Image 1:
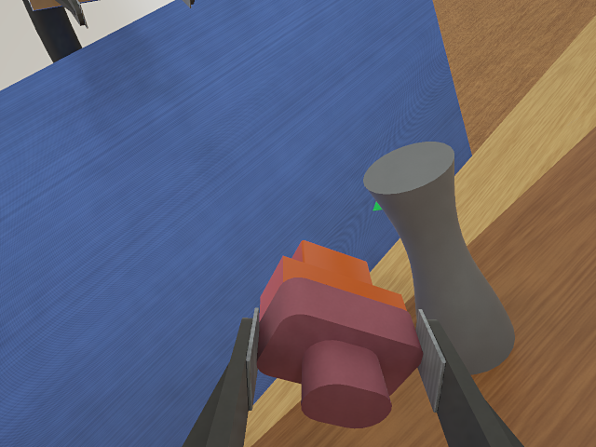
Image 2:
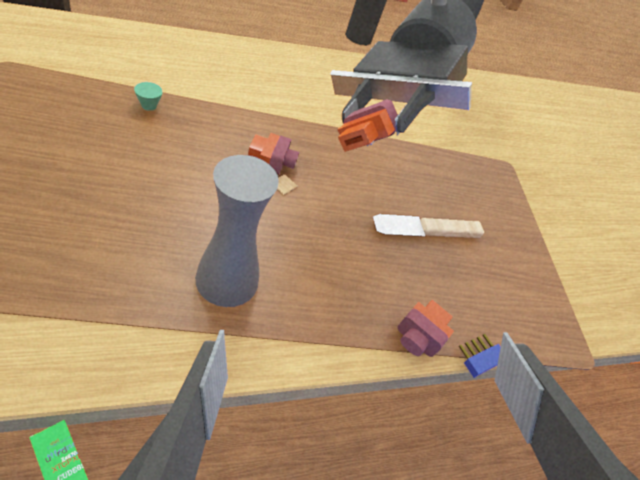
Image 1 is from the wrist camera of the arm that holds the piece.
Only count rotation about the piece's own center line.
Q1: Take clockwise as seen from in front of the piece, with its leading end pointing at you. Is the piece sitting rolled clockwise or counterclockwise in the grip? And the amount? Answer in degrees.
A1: 24° counterclockwise
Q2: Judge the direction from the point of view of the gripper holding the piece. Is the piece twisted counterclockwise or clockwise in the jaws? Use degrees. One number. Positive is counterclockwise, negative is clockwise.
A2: -24
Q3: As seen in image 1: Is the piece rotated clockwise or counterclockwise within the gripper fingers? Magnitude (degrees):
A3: 24° clockwise
